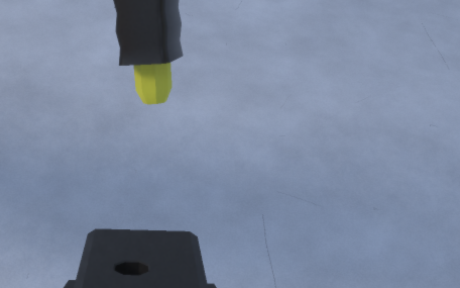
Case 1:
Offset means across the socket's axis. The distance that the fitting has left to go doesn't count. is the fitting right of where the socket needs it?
yes

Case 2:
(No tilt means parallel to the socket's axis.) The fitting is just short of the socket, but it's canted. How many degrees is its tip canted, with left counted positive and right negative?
-6°

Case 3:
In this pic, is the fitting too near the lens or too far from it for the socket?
Too far

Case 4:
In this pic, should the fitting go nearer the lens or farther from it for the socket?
Nearer
